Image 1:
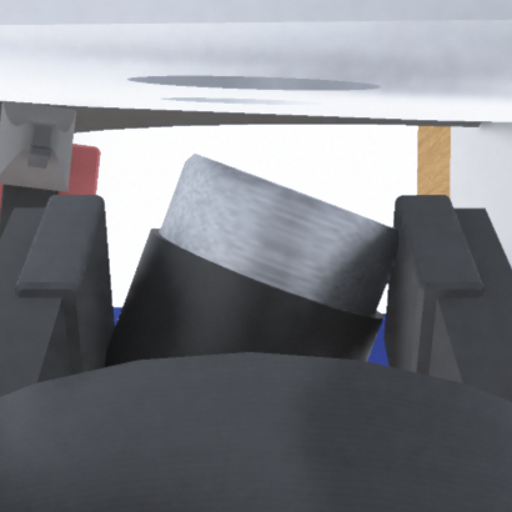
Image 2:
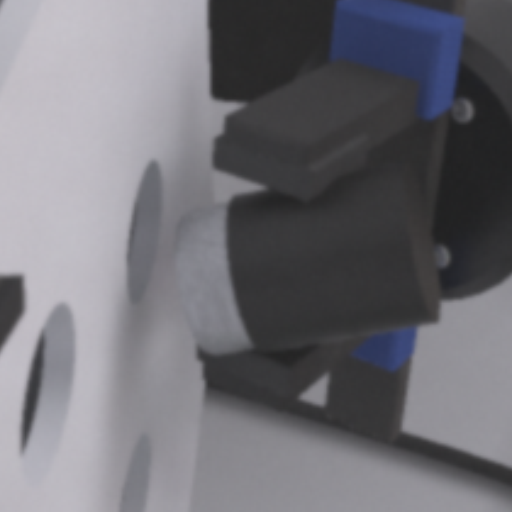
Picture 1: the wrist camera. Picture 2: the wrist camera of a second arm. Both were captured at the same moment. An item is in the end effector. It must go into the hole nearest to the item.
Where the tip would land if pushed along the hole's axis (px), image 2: x=135, y=274
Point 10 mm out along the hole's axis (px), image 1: x=251, y=175
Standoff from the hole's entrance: 12.0 mm
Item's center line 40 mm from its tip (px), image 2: x=409, y=244
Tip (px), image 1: x=297, y=191
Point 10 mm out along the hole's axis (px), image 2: x=197, y=238

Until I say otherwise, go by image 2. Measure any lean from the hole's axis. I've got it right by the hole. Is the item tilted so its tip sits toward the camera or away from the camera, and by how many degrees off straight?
Tip away from the camera, 7.8°

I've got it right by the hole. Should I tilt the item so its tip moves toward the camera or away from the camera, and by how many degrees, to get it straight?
Tip toward the camera, 7.8°
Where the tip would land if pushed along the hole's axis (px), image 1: x=301, y=88

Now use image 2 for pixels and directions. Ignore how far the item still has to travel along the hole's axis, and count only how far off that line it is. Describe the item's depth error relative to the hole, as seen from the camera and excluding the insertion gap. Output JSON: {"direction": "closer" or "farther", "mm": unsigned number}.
{"direction": "closer", "mm": 3.4}

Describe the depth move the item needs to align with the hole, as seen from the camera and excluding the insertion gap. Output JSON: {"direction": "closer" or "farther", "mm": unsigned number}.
{"direction": "farther", "mm": 3.4}
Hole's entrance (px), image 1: x=254, y=83
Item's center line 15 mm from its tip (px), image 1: x=253, y=310
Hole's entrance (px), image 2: x=145, y=232
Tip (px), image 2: x=198, y=282

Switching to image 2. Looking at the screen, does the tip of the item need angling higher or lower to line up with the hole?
Higher
